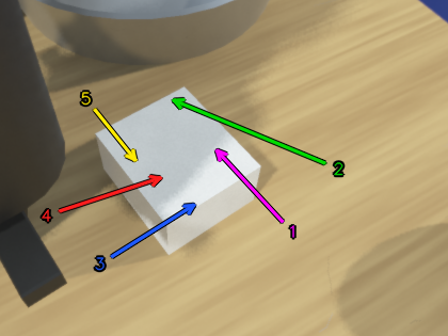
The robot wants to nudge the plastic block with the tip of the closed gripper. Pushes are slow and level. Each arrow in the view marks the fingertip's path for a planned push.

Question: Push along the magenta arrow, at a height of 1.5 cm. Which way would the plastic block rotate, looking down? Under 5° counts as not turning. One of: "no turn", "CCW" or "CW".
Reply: CCW
